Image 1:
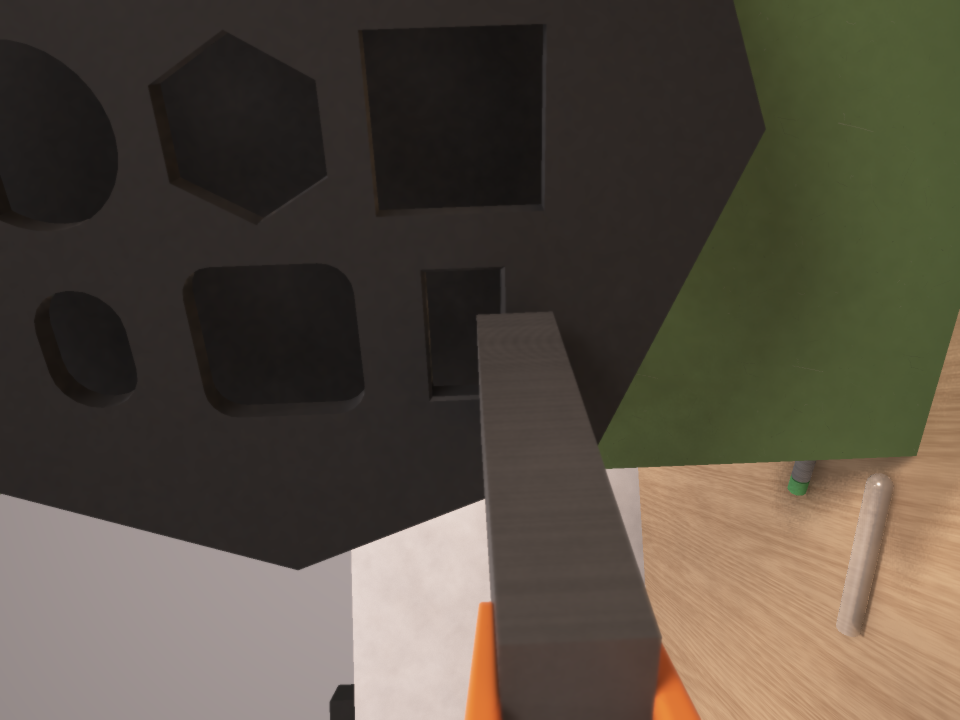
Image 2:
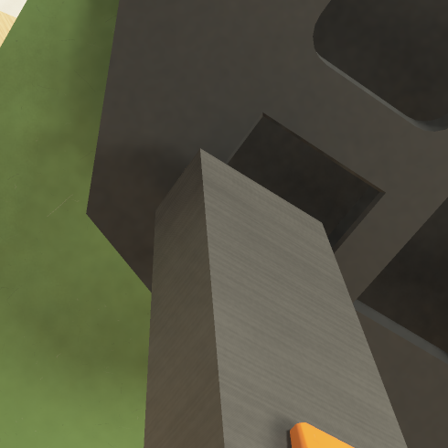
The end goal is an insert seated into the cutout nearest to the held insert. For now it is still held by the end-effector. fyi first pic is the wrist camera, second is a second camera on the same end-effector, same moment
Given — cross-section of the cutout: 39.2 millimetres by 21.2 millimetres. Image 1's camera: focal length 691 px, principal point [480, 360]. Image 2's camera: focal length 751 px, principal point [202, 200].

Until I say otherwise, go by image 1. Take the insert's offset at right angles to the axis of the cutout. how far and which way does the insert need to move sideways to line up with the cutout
13.1 mm left
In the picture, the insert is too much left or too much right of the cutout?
Too much right
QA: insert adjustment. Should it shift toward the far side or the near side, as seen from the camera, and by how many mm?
Near side, 11.2 mm
